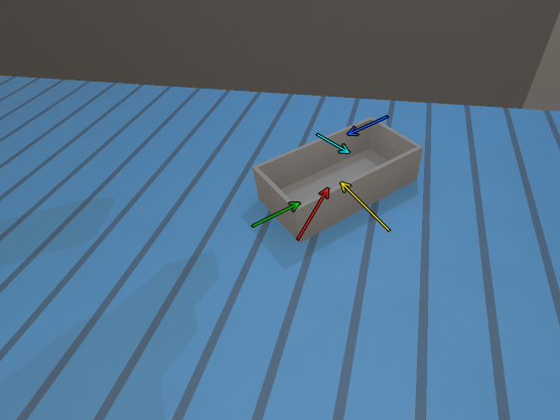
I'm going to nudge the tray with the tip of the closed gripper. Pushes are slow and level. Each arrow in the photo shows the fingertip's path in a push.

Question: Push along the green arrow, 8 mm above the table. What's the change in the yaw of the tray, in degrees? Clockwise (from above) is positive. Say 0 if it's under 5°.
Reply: 0
